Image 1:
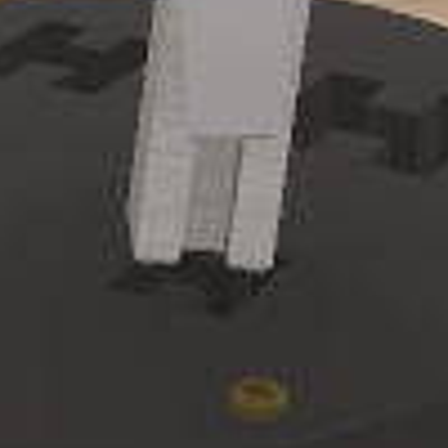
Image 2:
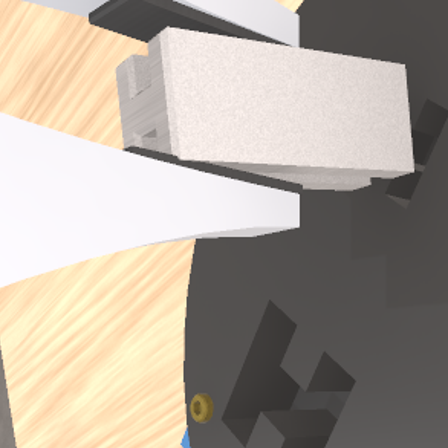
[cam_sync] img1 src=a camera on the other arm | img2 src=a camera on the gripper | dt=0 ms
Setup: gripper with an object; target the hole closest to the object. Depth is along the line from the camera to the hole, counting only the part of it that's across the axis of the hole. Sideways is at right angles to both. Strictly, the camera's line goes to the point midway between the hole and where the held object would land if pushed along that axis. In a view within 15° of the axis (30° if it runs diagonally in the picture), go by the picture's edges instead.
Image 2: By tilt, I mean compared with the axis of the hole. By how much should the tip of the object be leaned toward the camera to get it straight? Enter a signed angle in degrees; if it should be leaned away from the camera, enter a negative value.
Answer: -5°
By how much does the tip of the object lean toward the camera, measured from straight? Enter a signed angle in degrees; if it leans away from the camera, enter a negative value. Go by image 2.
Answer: 5°
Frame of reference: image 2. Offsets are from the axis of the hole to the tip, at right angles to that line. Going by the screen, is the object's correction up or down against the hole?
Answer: The correction is down on the screen.
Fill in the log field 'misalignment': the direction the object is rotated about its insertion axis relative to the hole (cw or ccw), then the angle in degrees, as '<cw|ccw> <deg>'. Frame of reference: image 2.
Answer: ccw 34
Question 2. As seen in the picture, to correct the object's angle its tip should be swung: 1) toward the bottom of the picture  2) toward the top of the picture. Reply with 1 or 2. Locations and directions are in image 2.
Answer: 1
